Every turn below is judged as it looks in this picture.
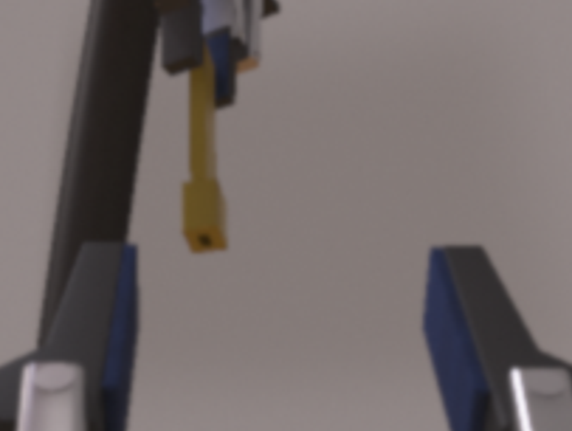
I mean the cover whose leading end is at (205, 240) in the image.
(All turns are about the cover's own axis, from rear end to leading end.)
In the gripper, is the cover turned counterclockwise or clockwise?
Clockwise
